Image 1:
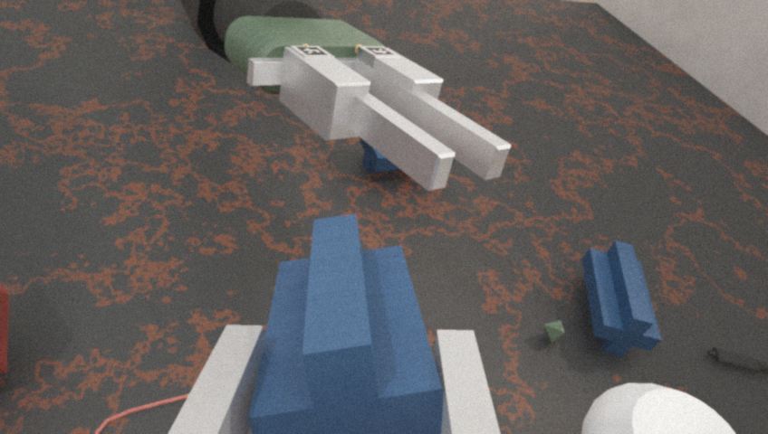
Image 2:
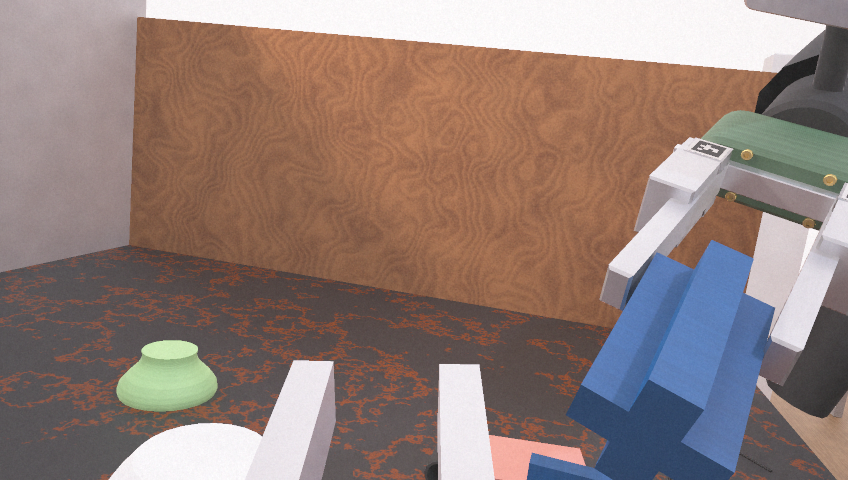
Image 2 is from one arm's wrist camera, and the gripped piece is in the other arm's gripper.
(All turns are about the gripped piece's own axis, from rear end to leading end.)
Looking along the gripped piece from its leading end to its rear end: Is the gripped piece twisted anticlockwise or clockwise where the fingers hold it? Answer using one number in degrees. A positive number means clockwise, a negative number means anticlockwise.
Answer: +7
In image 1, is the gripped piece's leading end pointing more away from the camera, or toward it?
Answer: away
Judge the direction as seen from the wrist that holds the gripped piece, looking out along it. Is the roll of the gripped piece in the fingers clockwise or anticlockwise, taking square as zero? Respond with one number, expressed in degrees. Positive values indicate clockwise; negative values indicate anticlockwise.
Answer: -7
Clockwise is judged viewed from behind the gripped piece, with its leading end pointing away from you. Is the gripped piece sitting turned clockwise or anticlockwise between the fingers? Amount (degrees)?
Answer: 7° anticlockwise
